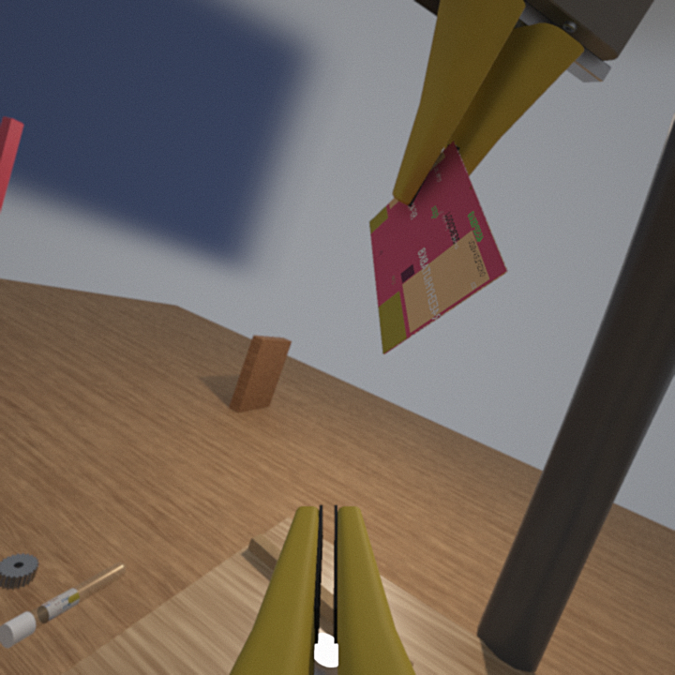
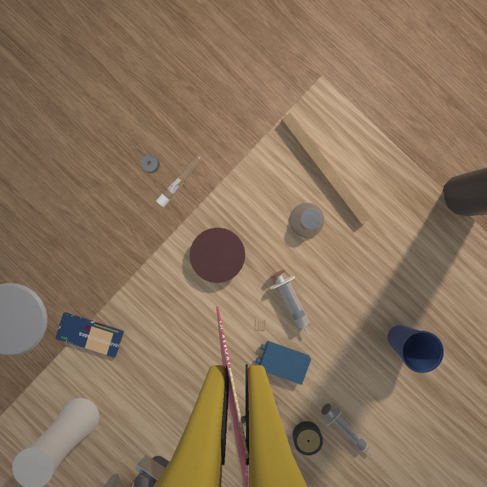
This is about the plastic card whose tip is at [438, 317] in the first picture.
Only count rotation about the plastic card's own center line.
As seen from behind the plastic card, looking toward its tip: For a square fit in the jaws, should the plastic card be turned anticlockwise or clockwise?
clockwise

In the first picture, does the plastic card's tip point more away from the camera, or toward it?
toward
